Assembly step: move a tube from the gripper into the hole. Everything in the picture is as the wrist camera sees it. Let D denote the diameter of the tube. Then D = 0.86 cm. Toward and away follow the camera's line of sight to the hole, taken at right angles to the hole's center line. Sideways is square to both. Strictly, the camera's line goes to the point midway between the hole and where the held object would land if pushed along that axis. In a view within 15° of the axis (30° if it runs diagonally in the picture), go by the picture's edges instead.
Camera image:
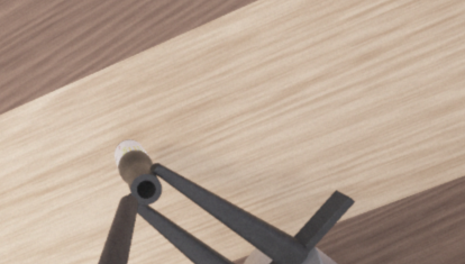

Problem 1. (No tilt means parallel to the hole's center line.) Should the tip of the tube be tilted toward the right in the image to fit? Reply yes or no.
no
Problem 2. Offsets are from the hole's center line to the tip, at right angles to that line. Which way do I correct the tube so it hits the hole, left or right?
right
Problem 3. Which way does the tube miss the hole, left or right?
left
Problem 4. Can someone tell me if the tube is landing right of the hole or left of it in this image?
It's landing left of it.
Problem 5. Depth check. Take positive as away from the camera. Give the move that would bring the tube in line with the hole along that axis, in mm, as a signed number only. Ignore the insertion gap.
+5
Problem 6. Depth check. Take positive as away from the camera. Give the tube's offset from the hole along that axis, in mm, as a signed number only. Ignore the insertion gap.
-5
